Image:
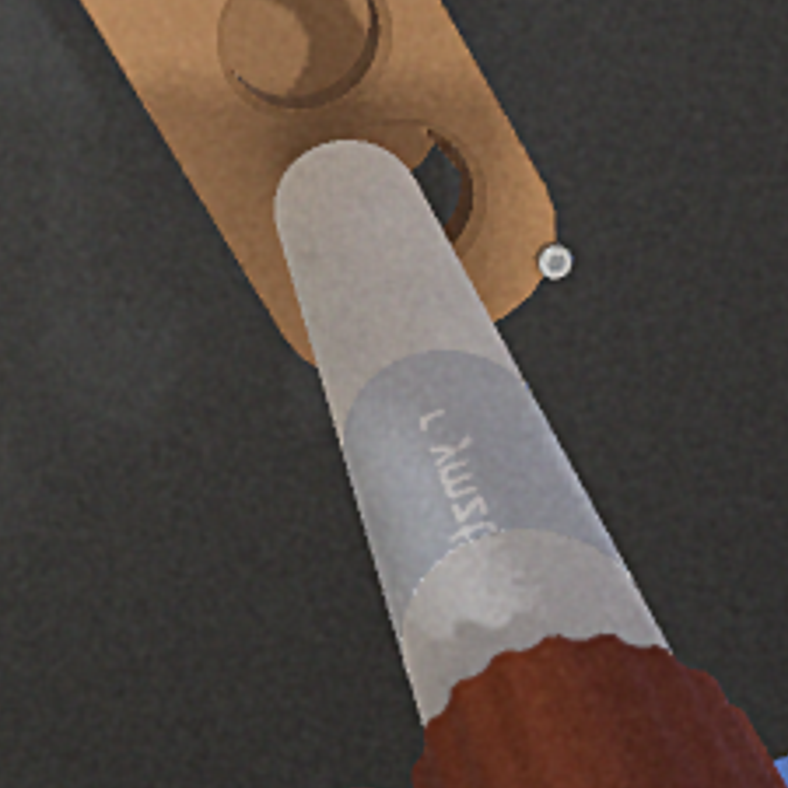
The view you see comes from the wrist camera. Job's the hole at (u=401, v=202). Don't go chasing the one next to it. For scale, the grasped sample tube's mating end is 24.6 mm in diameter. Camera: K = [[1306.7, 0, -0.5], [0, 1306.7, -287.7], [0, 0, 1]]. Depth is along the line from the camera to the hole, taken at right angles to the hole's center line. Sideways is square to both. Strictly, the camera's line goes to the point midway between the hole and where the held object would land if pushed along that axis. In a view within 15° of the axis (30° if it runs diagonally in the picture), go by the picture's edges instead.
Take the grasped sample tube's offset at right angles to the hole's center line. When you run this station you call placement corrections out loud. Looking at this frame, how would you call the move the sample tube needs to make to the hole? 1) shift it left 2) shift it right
2
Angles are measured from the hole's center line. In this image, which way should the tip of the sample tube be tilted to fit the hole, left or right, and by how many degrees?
Left, 5 degrees
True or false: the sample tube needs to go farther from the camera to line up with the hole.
True
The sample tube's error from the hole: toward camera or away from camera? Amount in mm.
Toward camera, 11 mm.
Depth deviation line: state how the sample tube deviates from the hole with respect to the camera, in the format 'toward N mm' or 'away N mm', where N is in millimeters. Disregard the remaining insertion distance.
toward 11 mm
